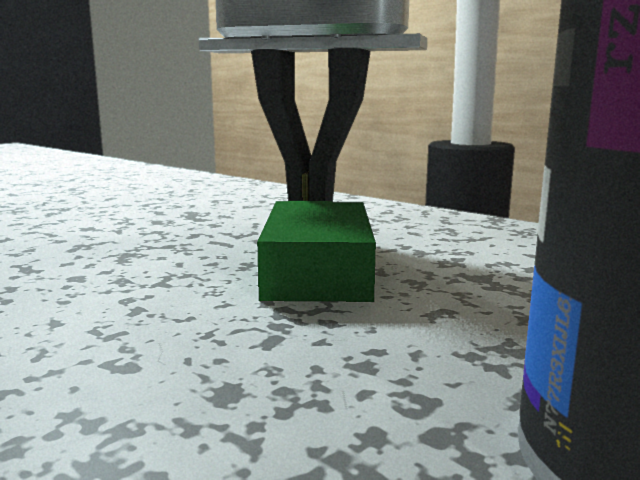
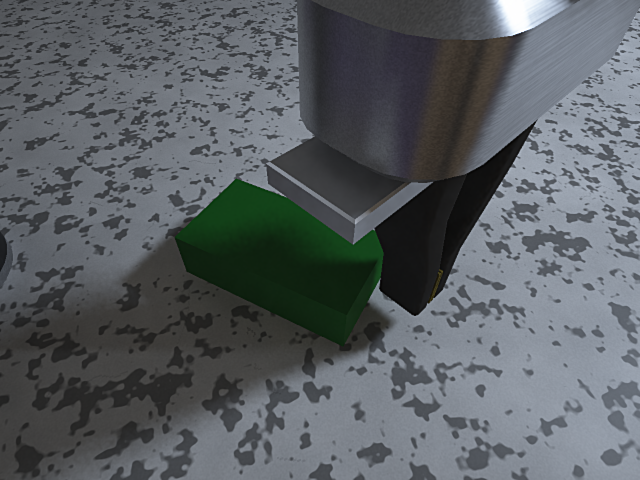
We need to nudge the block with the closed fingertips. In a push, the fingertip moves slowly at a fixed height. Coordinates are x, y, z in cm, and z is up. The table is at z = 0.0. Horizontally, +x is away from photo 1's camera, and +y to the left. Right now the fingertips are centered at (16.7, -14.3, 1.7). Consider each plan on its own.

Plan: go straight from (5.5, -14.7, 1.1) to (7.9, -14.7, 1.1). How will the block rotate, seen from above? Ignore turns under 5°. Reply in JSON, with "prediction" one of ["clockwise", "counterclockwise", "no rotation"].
{"prediction": "no rotation"}

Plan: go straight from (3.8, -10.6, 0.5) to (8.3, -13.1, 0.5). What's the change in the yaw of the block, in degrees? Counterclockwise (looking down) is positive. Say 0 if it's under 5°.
0

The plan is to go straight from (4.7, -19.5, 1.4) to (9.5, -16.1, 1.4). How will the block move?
It slides, and turns clockwise by about 15° (seen from above).

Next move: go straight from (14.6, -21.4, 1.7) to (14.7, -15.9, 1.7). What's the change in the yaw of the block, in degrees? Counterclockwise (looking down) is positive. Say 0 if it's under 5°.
22

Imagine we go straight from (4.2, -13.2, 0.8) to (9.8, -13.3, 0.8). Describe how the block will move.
It slides, and turns clockwise by about 20° (seen from above).

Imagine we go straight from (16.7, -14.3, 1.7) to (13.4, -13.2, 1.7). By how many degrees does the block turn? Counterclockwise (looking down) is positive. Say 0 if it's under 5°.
14

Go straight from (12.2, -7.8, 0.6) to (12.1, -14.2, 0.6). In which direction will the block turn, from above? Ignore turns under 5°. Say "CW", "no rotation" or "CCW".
CW
